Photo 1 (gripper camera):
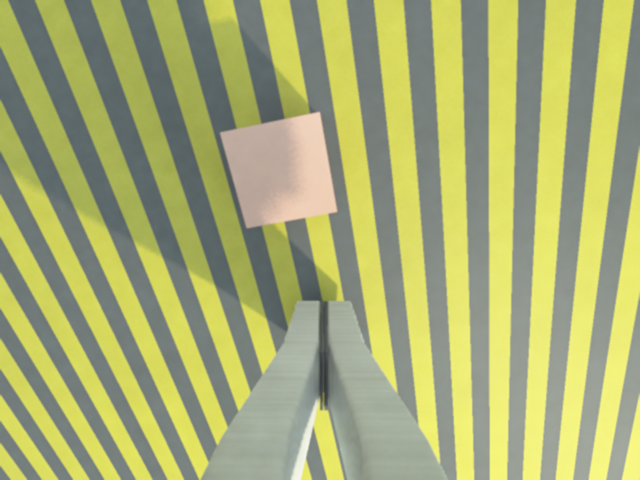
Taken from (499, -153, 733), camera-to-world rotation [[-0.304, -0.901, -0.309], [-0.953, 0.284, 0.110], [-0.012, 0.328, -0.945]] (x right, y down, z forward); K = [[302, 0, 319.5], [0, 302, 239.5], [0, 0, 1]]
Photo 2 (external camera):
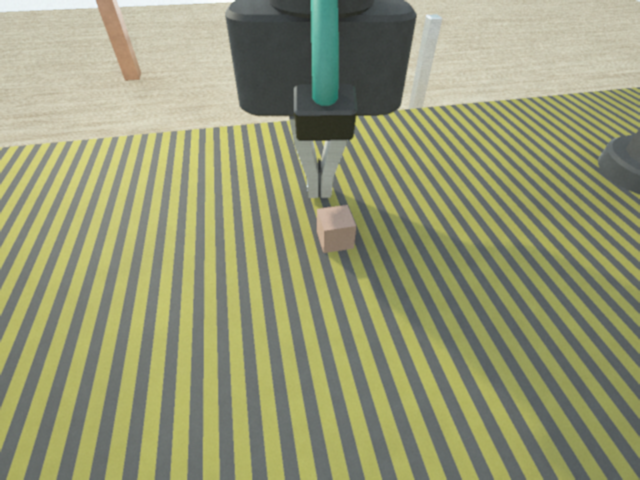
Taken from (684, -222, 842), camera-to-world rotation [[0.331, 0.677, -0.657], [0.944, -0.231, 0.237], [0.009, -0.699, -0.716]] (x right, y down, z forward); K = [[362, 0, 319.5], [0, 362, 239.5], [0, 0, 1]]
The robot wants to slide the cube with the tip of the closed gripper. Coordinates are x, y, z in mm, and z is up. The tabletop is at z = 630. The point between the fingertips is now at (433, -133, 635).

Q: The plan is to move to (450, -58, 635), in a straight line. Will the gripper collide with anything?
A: No

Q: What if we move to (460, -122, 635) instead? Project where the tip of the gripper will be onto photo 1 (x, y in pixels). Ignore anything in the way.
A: (271, 272)
